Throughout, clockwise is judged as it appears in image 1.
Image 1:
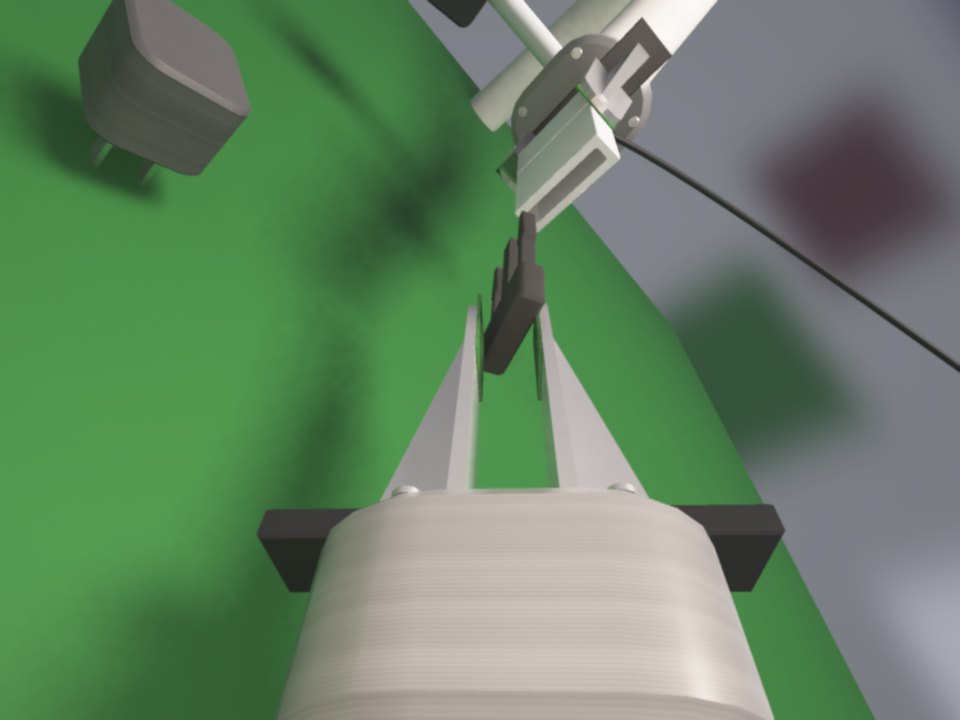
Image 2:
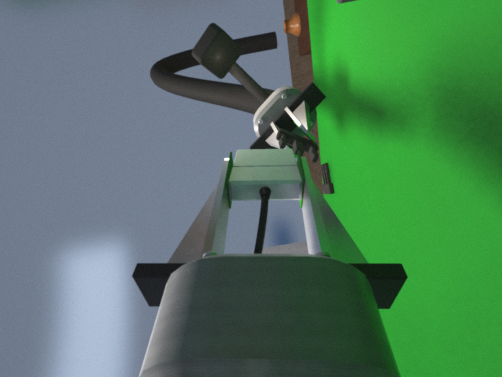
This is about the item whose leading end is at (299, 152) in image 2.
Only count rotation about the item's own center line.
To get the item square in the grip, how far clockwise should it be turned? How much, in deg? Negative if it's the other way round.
-21.7
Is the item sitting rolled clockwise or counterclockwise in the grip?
clockwise
